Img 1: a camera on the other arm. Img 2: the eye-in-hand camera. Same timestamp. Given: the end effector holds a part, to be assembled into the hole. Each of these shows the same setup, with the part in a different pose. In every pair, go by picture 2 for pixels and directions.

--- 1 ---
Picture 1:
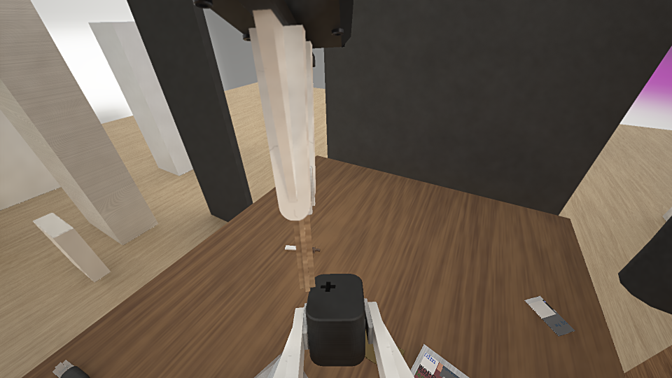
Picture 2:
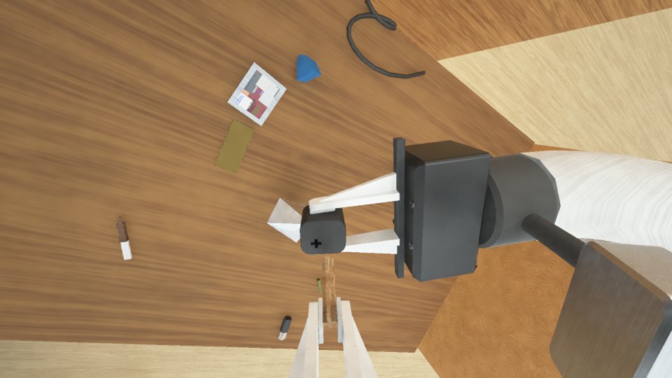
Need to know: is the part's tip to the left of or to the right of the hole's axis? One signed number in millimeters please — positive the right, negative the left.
7.8
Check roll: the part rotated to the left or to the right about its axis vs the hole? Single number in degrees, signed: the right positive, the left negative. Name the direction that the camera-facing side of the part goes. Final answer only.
-10
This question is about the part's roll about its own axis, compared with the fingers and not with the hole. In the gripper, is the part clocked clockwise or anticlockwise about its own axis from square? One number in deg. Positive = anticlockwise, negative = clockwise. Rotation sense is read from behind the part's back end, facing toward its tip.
10
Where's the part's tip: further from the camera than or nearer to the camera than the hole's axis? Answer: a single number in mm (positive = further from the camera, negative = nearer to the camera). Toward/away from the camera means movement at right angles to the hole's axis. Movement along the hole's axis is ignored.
8.7
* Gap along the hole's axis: 6.3 mm

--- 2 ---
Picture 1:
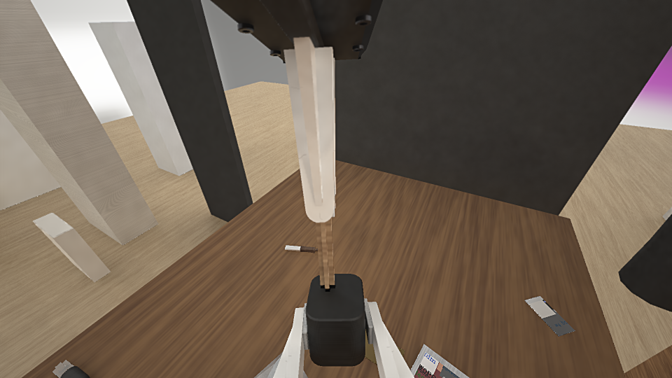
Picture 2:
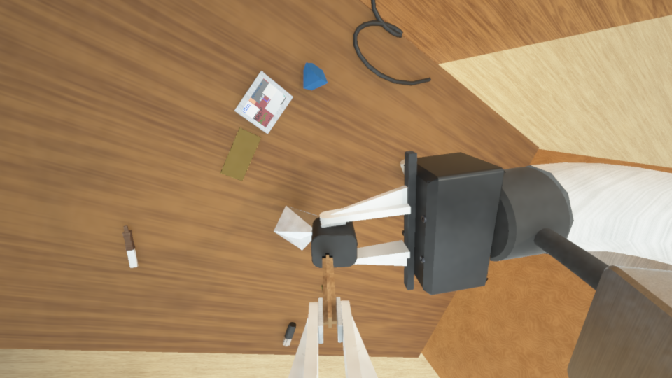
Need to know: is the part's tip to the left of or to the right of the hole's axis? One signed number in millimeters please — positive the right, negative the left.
0.1
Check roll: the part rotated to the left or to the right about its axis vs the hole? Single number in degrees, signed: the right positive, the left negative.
0
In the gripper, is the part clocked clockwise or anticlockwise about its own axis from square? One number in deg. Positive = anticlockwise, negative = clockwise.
0
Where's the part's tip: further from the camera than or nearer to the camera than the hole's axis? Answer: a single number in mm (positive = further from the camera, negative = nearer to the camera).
0.1
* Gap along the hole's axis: 1.6 mm

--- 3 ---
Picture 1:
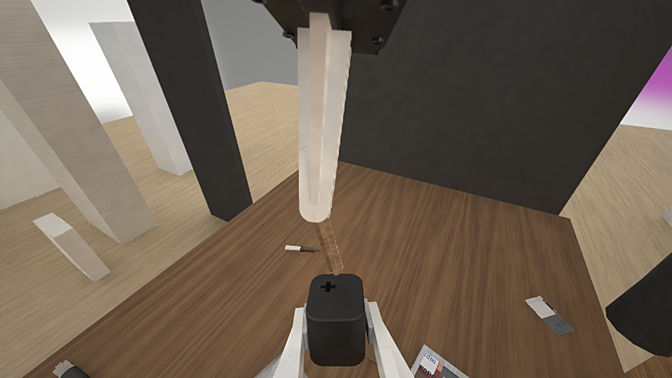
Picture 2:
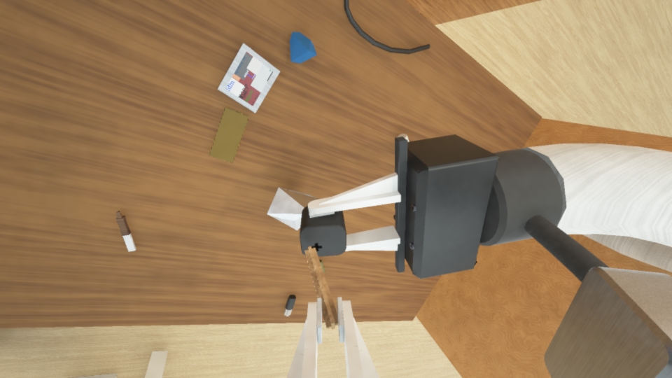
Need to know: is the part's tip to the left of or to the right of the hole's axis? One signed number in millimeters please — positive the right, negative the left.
-4.5
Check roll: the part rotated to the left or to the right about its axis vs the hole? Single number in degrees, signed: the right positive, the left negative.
-3
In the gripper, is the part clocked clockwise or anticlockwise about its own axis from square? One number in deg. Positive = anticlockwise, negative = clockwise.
3
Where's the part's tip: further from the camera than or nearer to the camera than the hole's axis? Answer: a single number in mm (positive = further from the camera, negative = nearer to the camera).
-4.0
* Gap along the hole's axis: 7.0 mm

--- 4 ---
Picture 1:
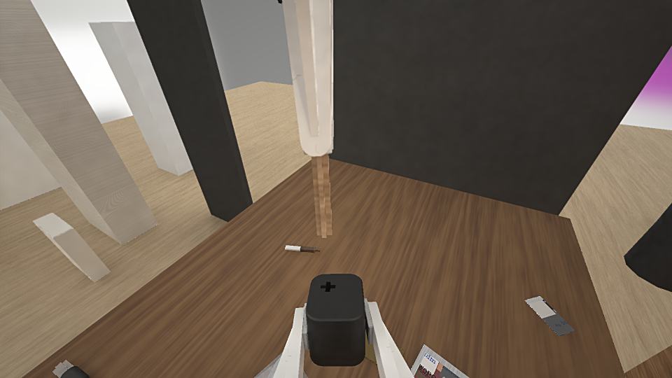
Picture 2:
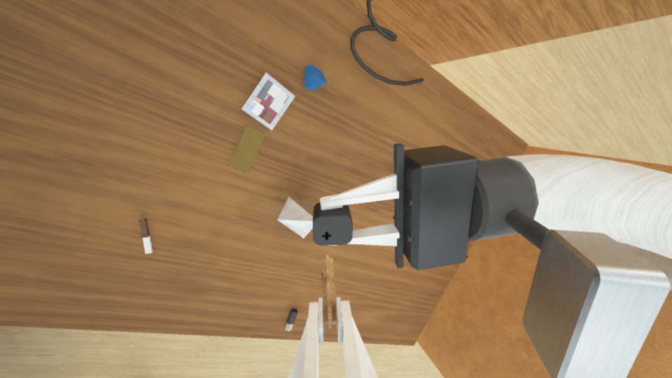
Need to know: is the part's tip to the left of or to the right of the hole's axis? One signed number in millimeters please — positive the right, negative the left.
0.0
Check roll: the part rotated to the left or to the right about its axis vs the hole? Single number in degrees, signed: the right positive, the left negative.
0
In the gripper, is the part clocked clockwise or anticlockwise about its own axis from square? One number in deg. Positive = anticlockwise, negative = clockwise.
0
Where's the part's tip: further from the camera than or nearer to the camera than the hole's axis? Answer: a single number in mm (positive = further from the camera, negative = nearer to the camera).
0.0
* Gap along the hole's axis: 29.6 mm

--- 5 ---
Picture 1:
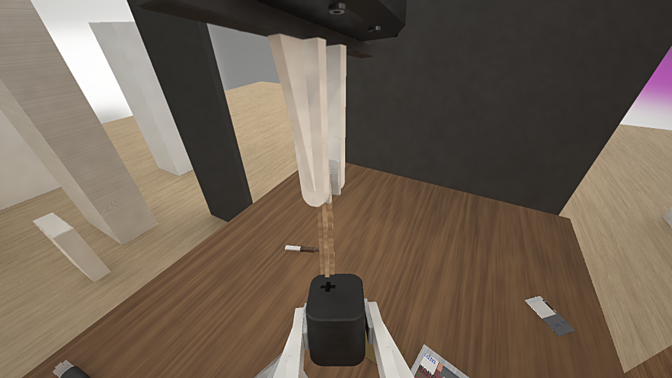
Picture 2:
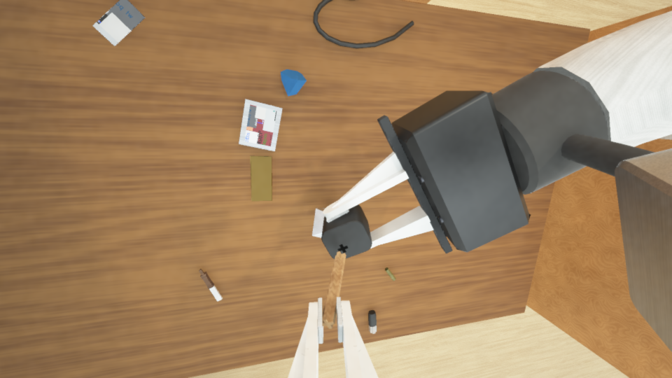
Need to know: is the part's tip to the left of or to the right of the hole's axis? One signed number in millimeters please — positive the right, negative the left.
-1.4
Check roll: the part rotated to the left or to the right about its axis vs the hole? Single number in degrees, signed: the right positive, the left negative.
-1
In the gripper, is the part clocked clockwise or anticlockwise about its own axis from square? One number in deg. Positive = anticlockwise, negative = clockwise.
26
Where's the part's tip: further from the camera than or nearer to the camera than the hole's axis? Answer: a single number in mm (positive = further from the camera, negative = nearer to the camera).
0.6
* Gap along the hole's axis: 6.5 mm
